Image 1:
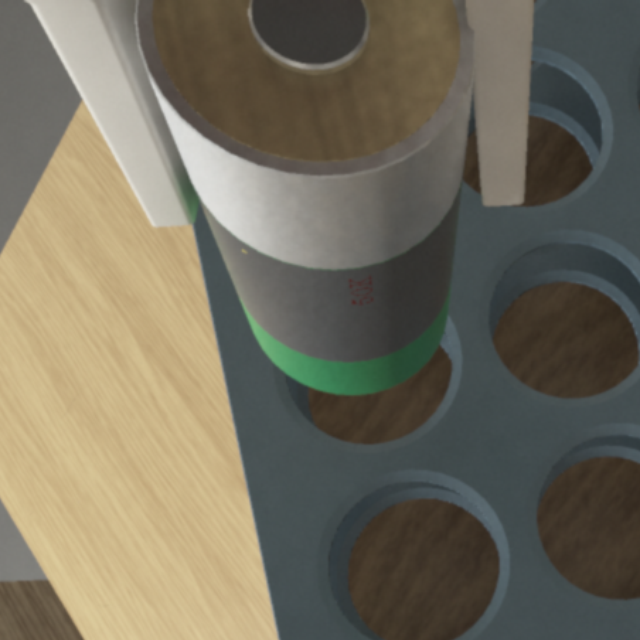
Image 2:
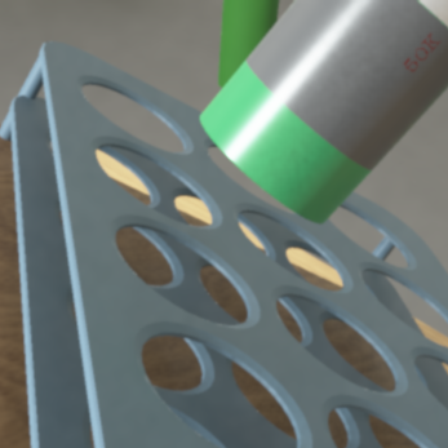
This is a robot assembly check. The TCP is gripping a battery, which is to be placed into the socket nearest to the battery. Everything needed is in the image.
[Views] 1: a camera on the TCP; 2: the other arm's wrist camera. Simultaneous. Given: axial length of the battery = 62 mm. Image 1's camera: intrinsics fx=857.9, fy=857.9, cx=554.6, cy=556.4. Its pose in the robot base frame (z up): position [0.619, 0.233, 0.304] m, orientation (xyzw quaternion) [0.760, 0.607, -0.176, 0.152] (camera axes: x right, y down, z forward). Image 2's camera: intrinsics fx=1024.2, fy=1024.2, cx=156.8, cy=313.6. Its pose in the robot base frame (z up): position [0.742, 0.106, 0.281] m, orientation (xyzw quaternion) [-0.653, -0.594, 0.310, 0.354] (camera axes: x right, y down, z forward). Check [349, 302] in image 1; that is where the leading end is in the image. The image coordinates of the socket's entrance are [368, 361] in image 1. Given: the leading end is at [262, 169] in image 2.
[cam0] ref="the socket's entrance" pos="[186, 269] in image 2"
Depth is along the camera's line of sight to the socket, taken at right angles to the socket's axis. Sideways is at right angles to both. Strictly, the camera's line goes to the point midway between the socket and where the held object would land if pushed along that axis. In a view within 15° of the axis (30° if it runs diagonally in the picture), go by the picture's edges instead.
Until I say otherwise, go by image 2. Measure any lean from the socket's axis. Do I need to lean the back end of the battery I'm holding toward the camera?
Yes.
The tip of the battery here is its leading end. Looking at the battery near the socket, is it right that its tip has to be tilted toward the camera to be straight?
No
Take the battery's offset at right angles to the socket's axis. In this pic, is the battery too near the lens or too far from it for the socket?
Too far
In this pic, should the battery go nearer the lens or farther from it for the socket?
Nearer
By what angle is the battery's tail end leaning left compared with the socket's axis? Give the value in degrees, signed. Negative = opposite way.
-7
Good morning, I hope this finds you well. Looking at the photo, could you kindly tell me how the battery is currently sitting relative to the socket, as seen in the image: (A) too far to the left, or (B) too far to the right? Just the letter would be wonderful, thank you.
B
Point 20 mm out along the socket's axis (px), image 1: [348, 322]
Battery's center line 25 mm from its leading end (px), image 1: [338, 221]
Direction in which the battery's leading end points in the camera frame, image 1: [-0.17, 0.17, 0.97]
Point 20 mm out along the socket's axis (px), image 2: [237, 193]
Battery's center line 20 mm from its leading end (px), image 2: [329, 92]
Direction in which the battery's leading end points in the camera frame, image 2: [-0.62, 0.71, 0.34]
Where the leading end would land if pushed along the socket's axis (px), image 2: [192, 271]
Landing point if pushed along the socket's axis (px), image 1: [376, 357]
